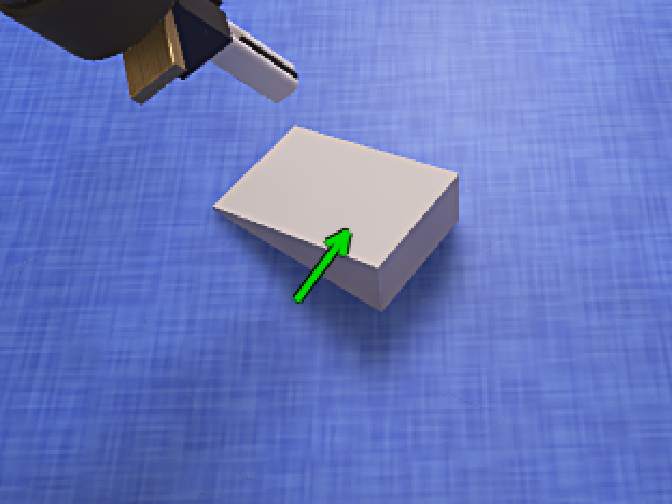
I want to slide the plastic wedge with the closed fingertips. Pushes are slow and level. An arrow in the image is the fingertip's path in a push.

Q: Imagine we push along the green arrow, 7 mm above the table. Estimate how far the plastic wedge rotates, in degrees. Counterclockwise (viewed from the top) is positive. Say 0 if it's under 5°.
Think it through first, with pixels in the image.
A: The push goes from (297, 298) to (346, 233).
In the image, it goes mostly up.
The center of mass is at (357, 213). Projected to the push's height, it's at (358, 219).
The push's line passes through the center of mass.
Pushing up, through the center of mass, slides it with almost no turn.
Answer: 0
